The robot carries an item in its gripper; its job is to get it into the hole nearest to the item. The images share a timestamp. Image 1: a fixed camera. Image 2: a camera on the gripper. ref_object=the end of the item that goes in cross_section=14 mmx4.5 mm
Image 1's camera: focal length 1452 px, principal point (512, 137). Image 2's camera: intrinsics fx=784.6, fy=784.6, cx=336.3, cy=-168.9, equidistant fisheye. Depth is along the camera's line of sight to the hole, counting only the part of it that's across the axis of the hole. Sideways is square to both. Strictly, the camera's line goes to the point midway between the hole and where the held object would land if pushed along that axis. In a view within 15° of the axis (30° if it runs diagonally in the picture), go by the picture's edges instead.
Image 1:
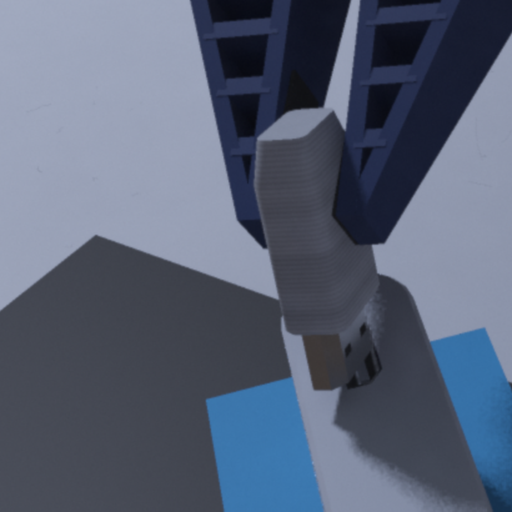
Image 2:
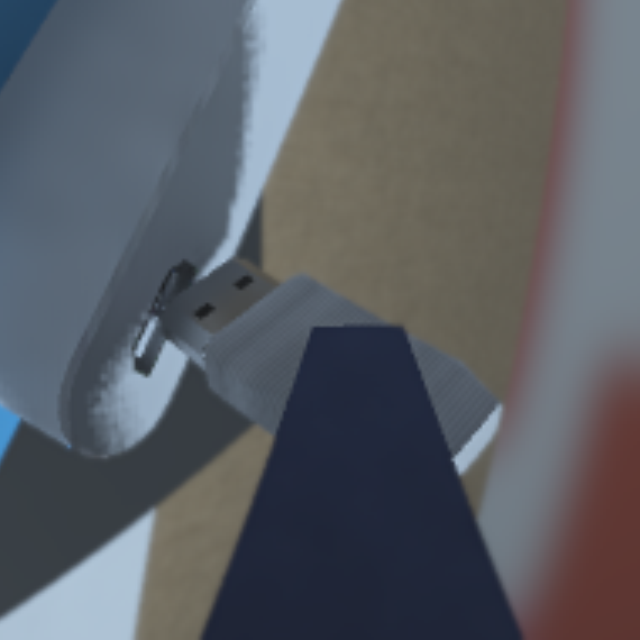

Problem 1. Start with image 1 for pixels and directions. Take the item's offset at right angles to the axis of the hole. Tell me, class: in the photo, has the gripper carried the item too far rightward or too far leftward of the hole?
It has carried it too far leftward.

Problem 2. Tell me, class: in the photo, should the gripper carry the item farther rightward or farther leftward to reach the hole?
It should carry it farther rightward.

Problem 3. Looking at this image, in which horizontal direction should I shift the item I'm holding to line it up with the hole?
To the right.

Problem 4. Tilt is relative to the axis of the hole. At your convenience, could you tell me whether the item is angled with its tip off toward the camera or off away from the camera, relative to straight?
Toward

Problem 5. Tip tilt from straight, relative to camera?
15.7° toward the camera.

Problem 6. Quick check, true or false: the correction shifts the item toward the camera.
False

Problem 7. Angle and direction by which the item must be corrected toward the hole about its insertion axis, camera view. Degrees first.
28.5° counterclockwise
